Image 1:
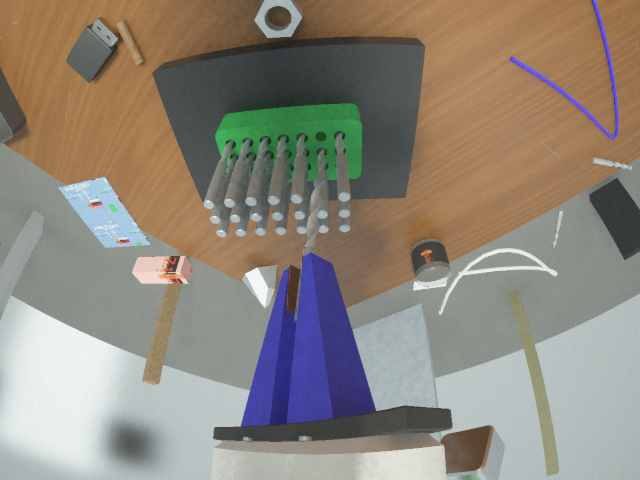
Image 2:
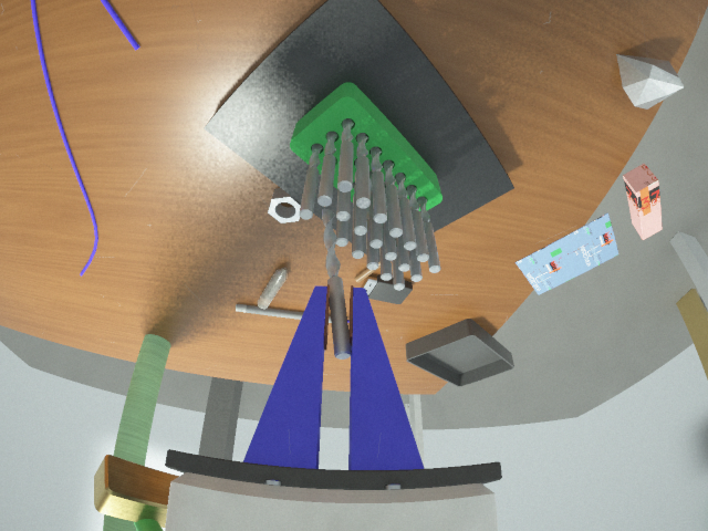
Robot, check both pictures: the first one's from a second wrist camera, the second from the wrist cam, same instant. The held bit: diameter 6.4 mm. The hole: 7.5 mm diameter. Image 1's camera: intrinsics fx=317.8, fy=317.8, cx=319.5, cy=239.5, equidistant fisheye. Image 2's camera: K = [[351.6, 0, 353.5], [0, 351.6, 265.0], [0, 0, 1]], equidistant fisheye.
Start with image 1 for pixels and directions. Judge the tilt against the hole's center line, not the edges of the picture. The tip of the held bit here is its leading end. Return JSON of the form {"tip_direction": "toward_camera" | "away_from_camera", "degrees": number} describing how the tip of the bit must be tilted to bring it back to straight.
{"tip_direction": "away_from_camera", "degrees": 6}
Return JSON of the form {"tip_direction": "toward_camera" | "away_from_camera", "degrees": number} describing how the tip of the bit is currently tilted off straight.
{"tip_direction": "toward_camera", "degrees": 6}
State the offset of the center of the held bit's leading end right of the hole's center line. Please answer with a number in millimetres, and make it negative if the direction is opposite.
-0.9
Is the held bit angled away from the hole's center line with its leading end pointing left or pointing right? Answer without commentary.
right
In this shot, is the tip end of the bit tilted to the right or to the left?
It's tilted to the right.
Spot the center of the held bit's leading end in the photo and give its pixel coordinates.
x=318, y=181
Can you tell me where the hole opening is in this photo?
x=320, y=136
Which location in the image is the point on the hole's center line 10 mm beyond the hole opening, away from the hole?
x=320, y=145
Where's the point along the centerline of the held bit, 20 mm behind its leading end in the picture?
x=315, y=210
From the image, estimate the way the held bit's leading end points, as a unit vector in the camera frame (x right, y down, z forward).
[0.09, -0.83, 0.55]
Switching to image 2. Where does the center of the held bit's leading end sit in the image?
x=327, y=211
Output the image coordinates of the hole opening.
x=331, y=161
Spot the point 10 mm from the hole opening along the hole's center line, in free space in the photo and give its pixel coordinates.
x=330, y=170
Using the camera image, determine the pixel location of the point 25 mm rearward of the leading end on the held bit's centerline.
x=331, y=248
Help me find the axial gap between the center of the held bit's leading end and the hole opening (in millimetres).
44.9
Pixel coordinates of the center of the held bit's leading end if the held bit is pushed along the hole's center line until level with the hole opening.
x=332, y=162
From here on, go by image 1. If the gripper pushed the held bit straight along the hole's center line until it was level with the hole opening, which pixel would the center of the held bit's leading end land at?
x=319, y=137
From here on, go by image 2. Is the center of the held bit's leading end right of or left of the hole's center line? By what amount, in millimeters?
0.8 mm right
